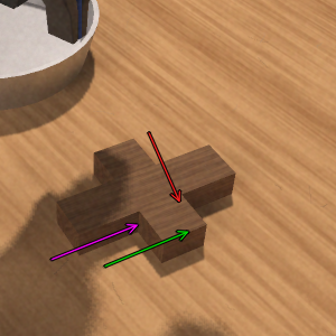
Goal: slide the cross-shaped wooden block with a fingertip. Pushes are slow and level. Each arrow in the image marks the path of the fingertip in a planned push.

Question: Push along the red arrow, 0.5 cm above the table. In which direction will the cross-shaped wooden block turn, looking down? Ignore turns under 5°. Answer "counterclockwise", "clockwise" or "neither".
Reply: clockwise
